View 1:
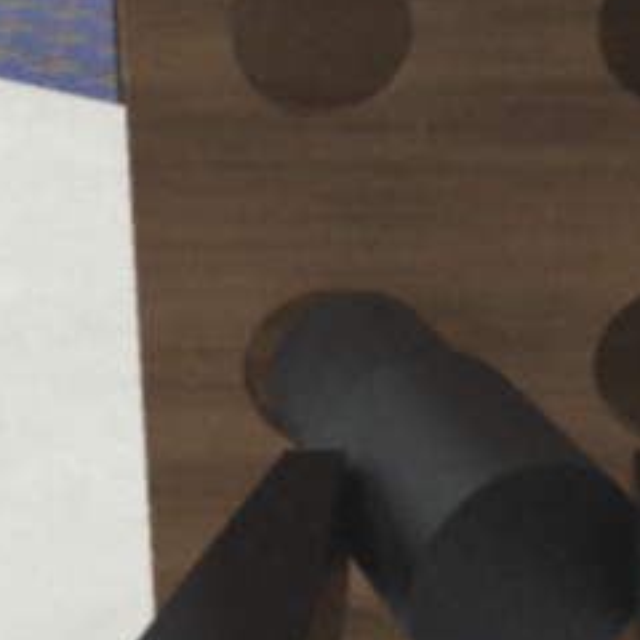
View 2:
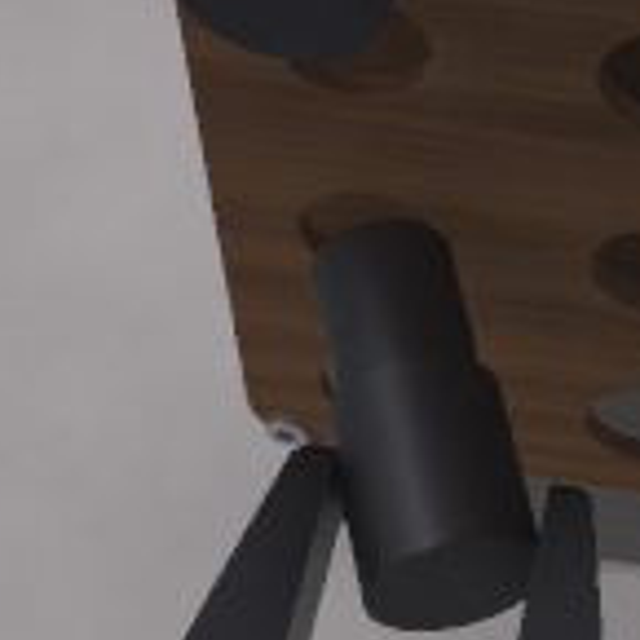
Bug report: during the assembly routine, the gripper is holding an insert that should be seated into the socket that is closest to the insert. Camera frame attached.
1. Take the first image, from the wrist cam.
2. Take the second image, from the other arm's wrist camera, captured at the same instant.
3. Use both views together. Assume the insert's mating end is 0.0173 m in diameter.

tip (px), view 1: [349, 369]
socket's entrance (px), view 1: [330, 371]
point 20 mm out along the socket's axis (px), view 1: [316, 461]
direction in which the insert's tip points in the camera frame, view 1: [-0.40, -0.24, 0.89]
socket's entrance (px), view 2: [369, 236]
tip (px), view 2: [379, 260]
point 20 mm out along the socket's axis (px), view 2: [336, 374]
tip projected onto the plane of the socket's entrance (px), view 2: [387, 227]
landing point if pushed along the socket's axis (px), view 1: [352, 349]
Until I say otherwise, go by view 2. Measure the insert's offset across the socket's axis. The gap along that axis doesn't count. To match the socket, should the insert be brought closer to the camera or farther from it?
Farther
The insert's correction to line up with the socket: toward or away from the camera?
Away
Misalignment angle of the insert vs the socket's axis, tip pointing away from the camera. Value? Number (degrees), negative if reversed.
4
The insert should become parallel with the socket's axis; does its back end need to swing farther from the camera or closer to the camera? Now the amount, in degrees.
4° farther
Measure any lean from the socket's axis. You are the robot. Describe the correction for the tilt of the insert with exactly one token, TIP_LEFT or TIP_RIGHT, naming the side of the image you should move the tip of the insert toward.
TIP_RIGHT
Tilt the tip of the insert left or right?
Right
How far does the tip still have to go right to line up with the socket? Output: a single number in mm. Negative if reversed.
-1.8
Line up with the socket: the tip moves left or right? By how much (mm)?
1.8 mm left
